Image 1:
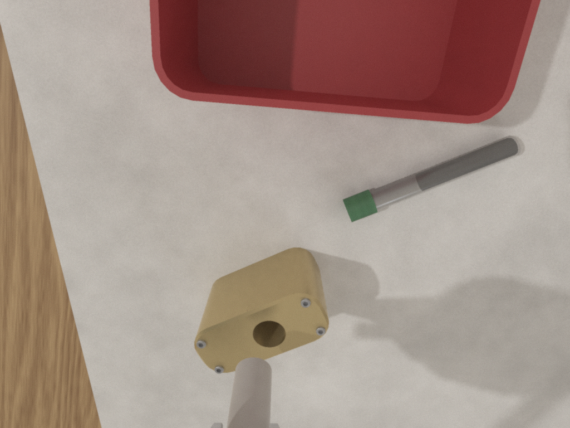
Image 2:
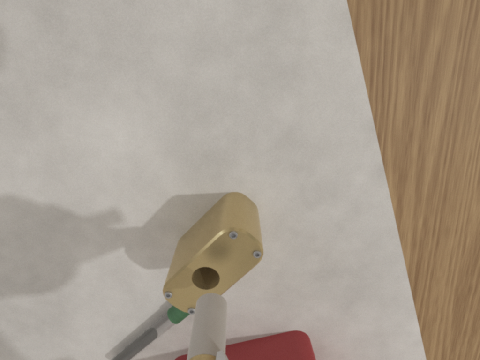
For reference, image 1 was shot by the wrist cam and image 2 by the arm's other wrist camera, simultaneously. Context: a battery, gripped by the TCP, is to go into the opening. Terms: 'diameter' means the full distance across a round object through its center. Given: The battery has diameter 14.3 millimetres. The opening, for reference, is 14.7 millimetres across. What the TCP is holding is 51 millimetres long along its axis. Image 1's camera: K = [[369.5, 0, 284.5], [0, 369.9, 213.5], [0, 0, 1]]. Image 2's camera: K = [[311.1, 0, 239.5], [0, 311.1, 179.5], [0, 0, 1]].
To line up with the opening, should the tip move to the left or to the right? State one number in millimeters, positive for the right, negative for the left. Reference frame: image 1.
5.3
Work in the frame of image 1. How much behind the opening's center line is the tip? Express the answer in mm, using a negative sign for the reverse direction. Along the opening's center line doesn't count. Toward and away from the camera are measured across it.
0.7
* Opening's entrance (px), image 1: [269, 334]
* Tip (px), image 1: [253, 370]
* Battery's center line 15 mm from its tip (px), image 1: [250, 403]
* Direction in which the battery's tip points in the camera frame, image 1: [-0.01, -0.37, 0.93]
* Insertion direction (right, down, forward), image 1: [-0.01, -0.37, 0.93]
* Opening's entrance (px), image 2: [205, 278]
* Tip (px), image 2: [211, 304]
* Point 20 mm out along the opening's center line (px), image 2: [201, 307]
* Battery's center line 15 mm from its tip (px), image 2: [209, 331]
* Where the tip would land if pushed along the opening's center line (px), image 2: [214, 275]
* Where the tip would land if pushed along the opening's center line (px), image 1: [257, 334]
